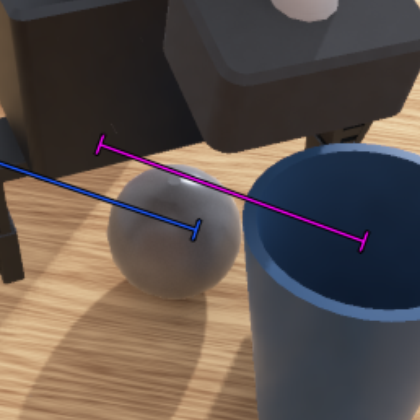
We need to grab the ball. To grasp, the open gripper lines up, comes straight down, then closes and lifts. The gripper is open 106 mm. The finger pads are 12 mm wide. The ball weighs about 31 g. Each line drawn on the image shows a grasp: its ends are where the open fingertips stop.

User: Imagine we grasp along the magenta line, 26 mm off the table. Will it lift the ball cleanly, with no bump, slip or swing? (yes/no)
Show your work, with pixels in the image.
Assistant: Open fingertips: (100, 144) and (363, 241)
Way in: clear.
The fingers overlap it by 10 mm from their tips.
They only catch its edge, so the first finger pushes it aside.
Answer: no
